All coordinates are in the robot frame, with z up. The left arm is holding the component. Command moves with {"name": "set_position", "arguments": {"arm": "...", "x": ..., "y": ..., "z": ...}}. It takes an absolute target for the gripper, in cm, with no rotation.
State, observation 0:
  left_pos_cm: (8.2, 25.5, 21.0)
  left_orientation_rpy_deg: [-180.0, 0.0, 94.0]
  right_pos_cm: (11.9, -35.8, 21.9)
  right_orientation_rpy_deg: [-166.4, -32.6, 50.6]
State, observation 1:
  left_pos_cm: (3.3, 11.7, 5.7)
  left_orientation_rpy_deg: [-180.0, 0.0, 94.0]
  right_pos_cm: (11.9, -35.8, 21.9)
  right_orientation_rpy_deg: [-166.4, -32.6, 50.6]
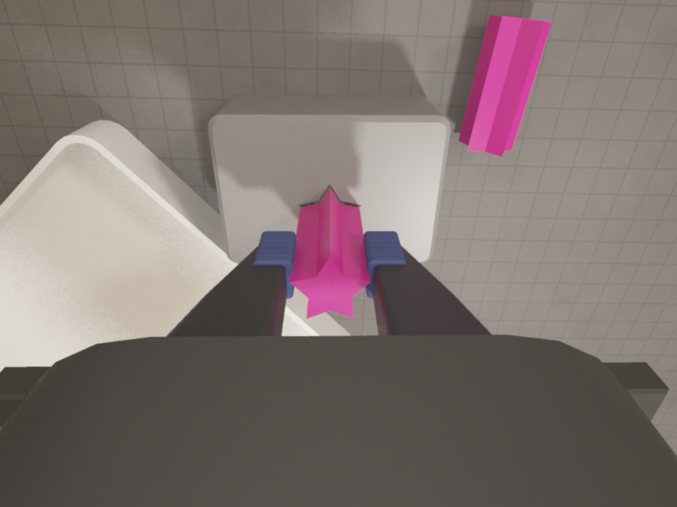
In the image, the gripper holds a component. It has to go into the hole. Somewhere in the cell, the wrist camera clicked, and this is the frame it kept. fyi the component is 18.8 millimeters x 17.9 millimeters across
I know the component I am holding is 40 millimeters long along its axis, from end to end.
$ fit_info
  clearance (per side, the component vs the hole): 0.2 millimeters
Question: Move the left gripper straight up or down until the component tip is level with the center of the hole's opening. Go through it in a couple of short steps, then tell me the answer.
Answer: Now at (3.3, 11.7, 5.7)
Move by (0.0, 0.0, -0.1)
x: 3.3 + 0.0 = 3.3
y: 11.7 + 0.0 = 11.7
z: 5.7 - 0.1 = 5.6
=> {"name": "set_position", "arguments": {"arm": "left", "x": 3.3, "y": 11.7, "z": 5.6}}

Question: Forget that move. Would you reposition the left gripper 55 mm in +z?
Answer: {"name": "set_position", "arguments": {"arm": "left", "x": 3.3, "y": 11.7, "z": 11.2}}
